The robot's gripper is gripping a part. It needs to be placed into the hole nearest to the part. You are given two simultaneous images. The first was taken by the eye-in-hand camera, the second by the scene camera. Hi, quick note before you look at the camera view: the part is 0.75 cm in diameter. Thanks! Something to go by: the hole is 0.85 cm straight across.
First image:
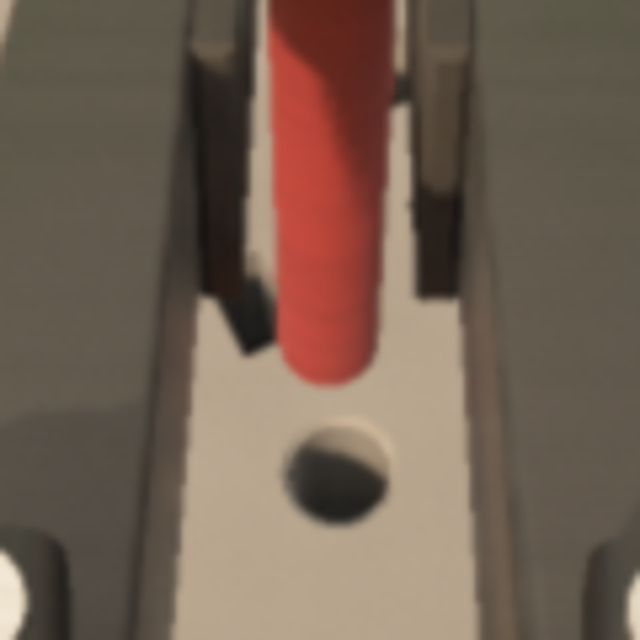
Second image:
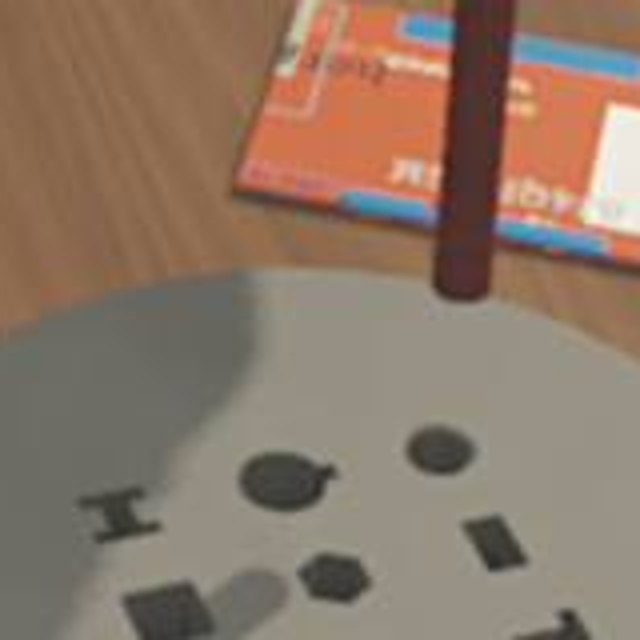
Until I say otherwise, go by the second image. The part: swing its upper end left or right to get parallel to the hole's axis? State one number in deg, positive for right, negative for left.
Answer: 3

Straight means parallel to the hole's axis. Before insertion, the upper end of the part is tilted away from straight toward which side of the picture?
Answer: Left

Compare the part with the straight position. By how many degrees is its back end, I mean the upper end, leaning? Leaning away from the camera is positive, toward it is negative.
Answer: +3°

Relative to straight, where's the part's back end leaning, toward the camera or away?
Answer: It's leaning away from the camera.
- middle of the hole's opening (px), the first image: (339, 470)
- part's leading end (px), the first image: (328, 338)
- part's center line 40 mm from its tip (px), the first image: (331, 48)
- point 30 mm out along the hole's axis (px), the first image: (323, 294)
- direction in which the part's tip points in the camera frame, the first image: [0.00, 0.63, 0.77]
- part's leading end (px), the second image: (461, 286)
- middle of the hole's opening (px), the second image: (438, 449)
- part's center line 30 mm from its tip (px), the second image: (479, 77)
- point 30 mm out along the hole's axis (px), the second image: (466, 262)
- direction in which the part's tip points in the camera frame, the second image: [-0.07, 0.85, 0.52]
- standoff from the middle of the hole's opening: 25.4 mm
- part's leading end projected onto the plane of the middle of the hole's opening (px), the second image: (437, 443)
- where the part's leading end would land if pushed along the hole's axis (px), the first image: (341, 483)
